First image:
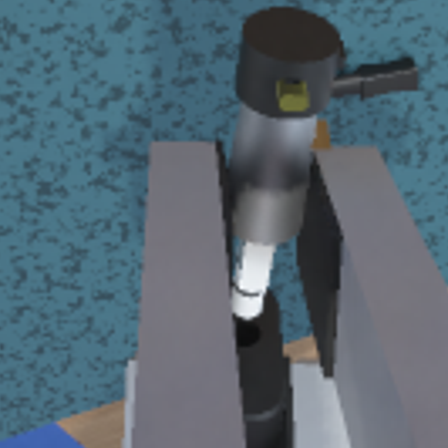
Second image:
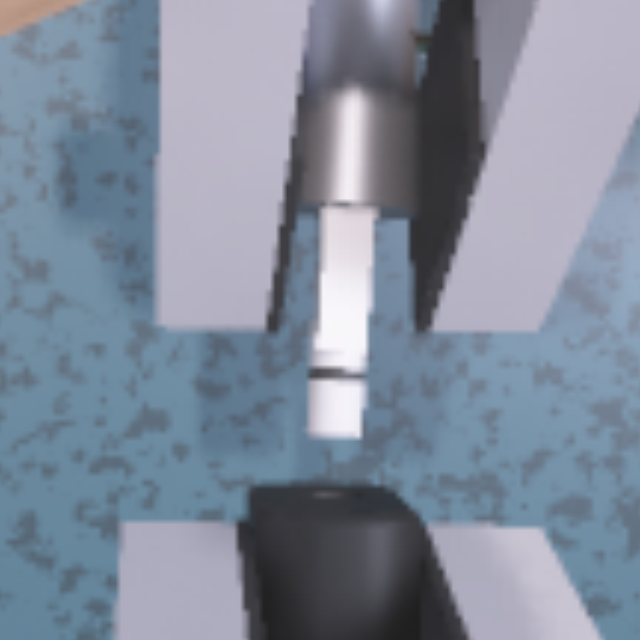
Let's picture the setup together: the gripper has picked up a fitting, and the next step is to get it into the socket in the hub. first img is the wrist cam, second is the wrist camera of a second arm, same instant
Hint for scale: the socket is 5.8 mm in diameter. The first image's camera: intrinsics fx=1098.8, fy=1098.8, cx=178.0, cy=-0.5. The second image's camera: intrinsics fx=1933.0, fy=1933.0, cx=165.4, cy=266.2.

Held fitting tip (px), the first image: [245, 306]
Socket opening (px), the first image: [243, 332]
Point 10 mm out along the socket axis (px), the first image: [247, 295]
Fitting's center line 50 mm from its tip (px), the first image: [286, 65]
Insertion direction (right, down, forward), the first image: [-0.03, 0.79, 0.61]
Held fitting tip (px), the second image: [333, 435]
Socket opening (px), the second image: [333, 494]
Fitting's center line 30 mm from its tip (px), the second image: [351, 117]
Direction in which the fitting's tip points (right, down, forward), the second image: [-0.06, 0.99, -0.09]
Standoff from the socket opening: 5.2 mm
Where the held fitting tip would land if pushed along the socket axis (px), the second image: [333, 492]
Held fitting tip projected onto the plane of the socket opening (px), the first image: [243, 325]
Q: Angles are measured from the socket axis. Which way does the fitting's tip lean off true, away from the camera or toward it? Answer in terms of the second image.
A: Toward
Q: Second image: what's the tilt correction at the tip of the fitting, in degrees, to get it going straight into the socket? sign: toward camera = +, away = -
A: -5°
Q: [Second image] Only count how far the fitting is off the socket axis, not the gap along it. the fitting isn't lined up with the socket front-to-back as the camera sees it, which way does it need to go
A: forward, toward the camera
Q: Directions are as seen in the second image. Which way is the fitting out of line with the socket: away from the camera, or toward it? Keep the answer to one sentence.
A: It is out of line away from the camera.
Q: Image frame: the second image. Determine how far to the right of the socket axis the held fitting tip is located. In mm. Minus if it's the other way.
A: -0.1
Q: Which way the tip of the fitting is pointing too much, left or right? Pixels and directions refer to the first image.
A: It points too much to the left.
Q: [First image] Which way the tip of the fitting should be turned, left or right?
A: It should be turned to the right.
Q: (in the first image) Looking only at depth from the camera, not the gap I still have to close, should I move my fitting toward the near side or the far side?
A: Toward the near side.
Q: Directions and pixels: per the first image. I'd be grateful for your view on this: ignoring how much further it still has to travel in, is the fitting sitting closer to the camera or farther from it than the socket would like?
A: farther
